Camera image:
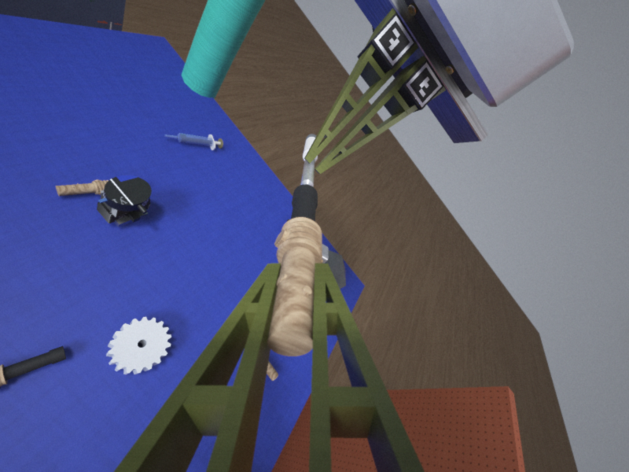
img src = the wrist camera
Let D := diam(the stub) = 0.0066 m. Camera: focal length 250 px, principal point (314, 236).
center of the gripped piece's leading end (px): (305, 195)
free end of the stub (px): (306, 186)
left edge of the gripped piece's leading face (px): (293, 194)
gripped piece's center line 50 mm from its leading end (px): (298, 269)
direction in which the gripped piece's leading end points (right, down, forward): [0.02, -0.58, 0.81]
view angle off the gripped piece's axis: 26.4°
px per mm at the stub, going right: 2.0
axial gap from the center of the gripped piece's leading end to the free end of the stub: 0.0108 m
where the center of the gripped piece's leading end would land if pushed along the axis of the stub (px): (306, 186)
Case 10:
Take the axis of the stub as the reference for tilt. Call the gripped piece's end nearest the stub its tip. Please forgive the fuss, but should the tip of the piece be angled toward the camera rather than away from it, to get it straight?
No
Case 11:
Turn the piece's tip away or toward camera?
away
